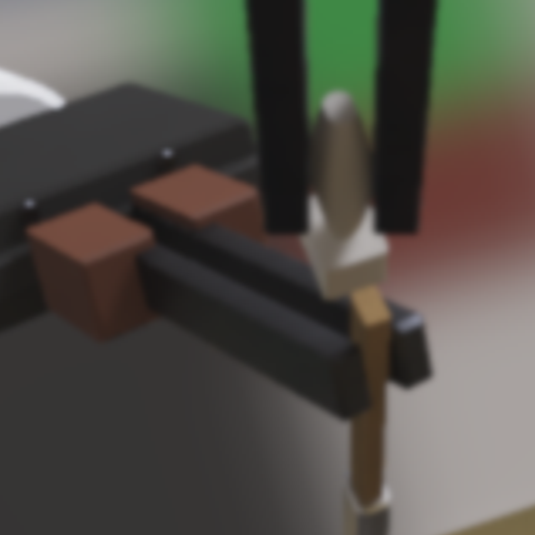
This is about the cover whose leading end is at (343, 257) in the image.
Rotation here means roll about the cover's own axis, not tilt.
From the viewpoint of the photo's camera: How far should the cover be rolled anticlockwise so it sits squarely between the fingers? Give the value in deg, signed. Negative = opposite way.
-20
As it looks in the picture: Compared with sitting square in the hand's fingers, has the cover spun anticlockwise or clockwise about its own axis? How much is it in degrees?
Anticlockwise, 20 degrees
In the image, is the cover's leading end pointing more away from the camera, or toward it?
Away
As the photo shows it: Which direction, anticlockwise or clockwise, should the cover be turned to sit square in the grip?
Clockwise
